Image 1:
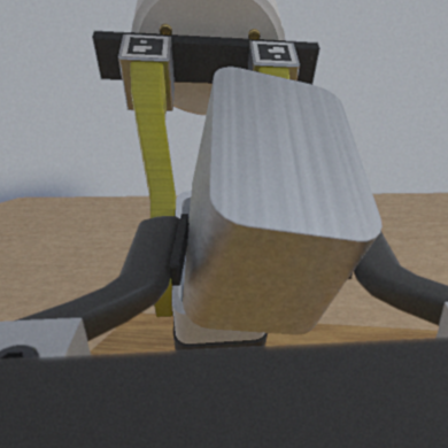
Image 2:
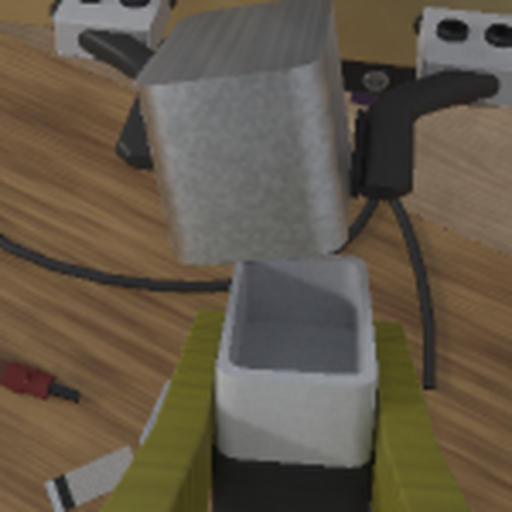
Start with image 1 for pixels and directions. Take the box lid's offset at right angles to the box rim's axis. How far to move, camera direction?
9.1 mm away from the camera.
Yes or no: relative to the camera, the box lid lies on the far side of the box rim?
No
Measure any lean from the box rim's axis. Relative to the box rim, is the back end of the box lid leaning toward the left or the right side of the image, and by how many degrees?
Toward the right side, 9.8 degrees
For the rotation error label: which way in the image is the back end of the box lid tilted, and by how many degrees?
Right, 9.8°
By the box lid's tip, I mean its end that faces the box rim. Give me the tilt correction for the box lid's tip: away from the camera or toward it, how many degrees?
Away from the camera, 2.0°
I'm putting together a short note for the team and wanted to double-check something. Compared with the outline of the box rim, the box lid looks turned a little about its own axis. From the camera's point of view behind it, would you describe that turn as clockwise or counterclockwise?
Clockwise
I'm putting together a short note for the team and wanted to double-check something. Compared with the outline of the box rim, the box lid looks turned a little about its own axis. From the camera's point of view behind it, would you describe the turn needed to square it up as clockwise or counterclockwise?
Counterclockwise
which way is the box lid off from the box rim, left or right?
right
